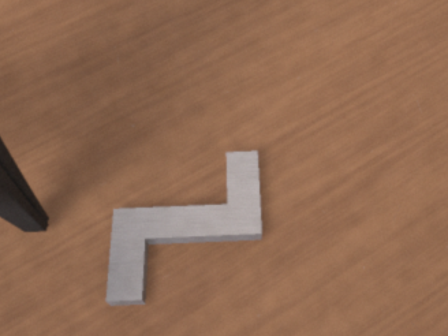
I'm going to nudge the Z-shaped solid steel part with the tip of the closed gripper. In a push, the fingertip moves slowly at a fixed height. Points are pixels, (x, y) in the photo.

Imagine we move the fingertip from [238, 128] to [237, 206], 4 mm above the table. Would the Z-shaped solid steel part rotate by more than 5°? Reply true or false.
true
